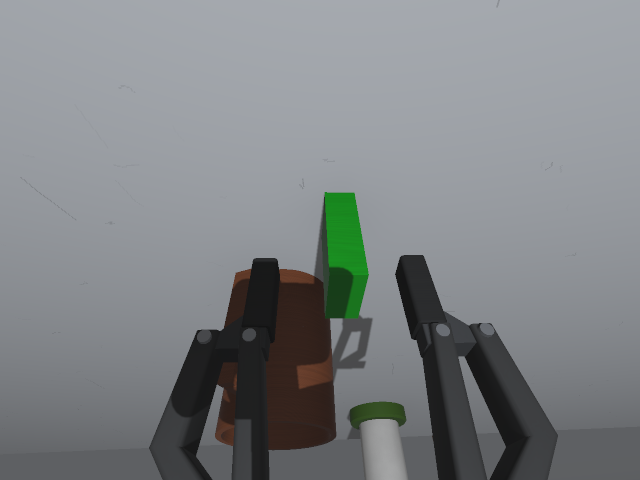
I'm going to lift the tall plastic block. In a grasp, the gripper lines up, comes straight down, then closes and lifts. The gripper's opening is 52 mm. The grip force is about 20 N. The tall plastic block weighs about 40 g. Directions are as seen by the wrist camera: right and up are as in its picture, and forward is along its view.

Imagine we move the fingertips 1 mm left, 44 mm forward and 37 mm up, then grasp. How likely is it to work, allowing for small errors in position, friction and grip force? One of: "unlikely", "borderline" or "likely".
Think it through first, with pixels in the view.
Open fingertips: [286, 197] and [375, 195]
Their height above the table: 6 mm
Way in: clear.
The fingers overlap it by 57 mm from their tips.
Width at the pads: 18 mm
Once gripped, the pads press on it head-on.
Weight: about 40 g
Center of mass: [340, 252], 19 mm horizontally from the middle of where it's gripped
The pads can hold that.
Answer: likely
